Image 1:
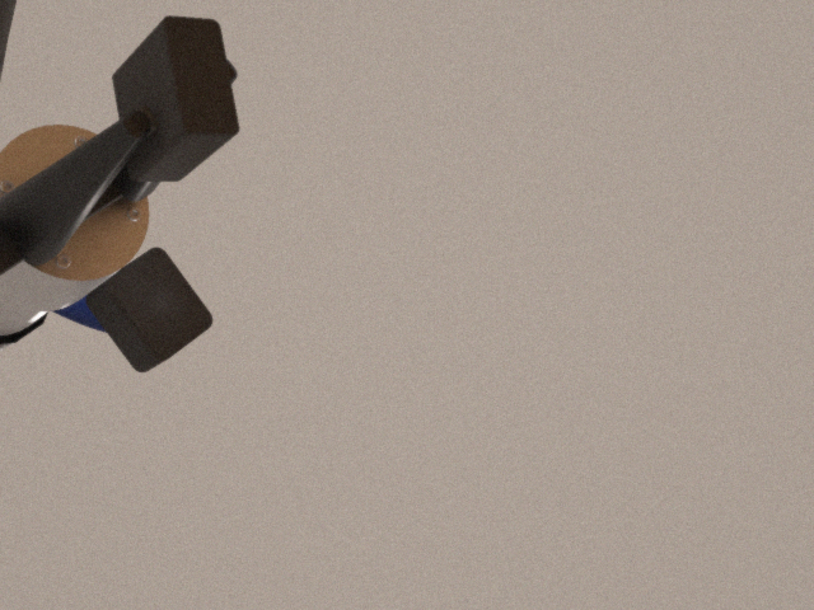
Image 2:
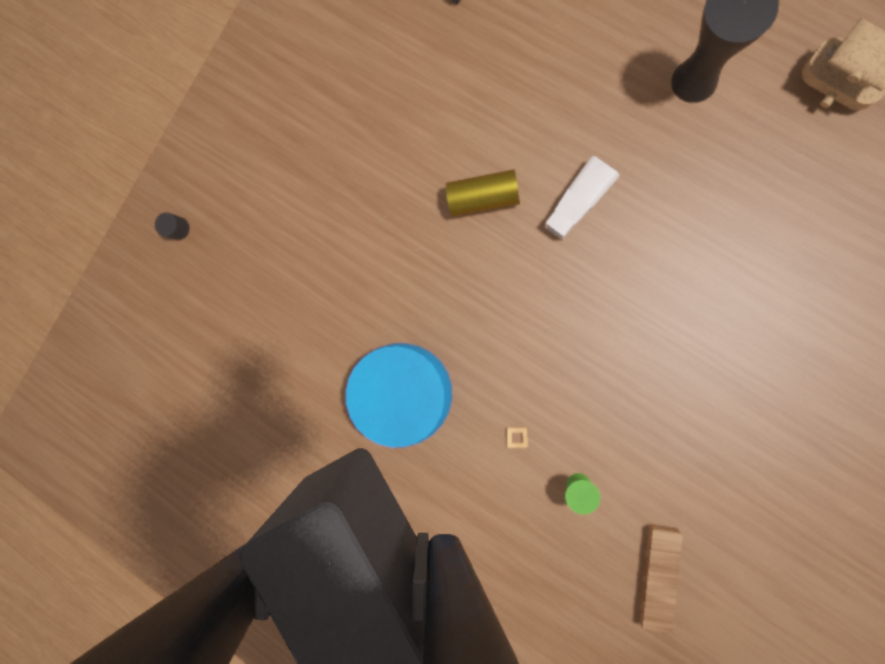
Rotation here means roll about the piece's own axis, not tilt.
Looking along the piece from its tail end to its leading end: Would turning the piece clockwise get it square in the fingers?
Yes

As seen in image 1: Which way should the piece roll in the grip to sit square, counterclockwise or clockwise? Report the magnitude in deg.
29.7° counterclockwise

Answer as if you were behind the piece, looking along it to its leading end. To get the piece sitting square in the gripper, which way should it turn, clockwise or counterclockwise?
Clockwise

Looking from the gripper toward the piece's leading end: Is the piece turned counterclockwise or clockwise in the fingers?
Counterclockwise
